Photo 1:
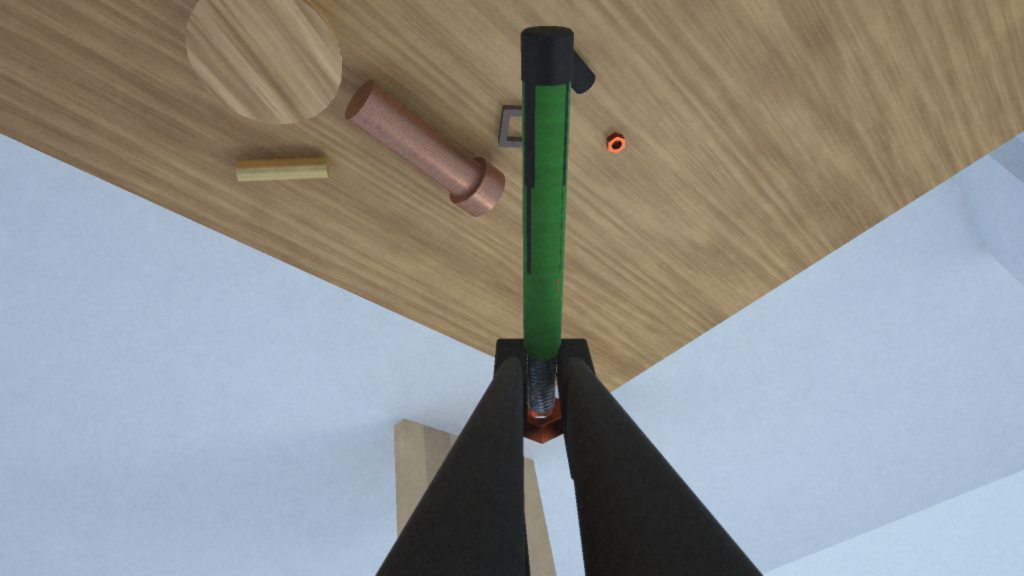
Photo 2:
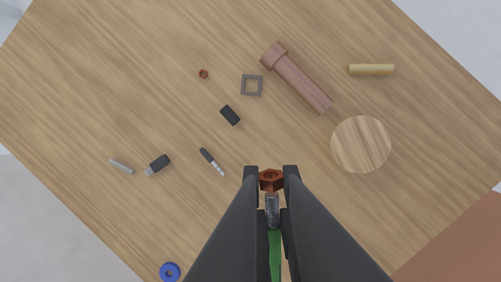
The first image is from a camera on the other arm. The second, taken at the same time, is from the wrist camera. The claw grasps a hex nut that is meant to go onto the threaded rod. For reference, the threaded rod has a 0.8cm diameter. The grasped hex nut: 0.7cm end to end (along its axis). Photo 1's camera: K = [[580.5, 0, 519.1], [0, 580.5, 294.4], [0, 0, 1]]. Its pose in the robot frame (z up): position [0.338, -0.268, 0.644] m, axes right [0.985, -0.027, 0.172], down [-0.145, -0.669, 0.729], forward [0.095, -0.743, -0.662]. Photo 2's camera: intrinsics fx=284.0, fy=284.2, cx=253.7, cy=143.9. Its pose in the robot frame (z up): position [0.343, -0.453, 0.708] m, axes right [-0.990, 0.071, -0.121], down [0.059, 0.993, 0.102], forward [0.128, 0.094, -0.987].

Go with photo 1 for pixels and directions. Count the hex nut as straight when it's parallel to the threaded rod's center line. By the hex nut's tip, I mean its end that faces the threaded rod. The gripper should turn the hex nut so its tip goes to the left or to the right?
So the tip goes to the right.
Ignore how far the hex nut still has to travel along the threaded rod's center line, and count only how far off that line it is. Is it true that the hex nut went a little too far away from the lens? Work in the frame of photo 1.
Yes
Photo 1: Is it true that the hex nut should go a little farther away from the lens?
No
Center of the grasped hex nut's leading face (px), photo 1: [540, 408]
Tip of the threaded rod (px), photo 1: [541, 403]
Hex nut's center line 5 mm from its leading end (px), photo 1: [541, 421]
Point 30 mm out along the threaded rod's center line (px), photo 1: [539, 474]
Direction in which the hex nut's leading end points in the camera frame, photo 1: [-0.06, -0.86, -0.51]
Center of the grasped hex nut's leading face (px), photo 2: [271, 185]
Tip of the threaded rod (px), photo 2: [271, 193]
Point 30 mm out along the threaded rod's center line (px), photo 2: [270, 141]
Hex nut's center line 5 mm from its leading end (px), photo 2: [270, 177]
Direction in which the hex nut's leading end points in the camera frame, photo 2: [0.09, 0.92, 0.38]
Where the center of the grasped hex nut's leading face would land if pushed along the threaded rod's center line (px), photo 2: [271, 192]
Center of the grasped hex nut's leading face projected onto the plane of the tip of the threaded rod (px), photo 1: [540, 398]
